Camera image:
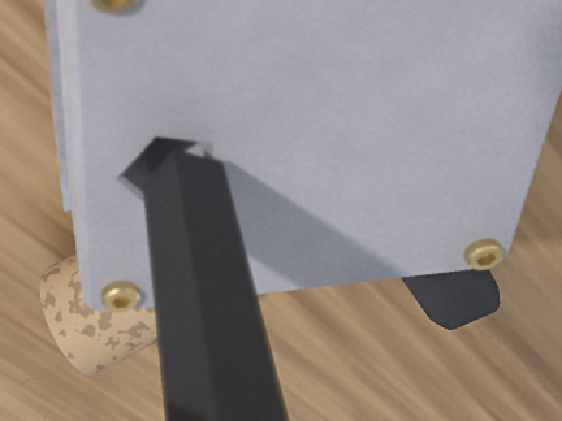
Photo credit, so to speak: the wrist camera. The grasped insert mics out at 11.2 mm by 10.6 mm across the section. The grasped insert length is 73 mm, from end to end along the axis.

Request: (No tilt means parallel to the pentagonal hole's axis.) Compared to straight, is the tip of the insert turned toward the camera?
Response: No

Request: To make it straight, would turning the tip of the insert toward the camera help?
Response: Yes

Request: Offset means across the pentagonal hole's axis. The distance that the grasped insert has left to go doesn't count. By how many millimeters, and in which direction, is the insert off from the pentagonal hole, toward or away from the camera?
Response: 0.7 mm away from the camera

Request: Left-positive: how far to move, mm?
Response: 1.4 mm

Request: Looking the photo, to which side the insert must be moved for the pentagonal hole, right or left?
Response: Left

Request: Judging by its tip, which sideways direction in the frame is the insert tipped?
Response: Right

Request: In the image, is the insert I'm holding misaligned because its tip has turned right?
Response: Yes

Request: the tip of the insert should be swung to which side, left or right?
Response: left
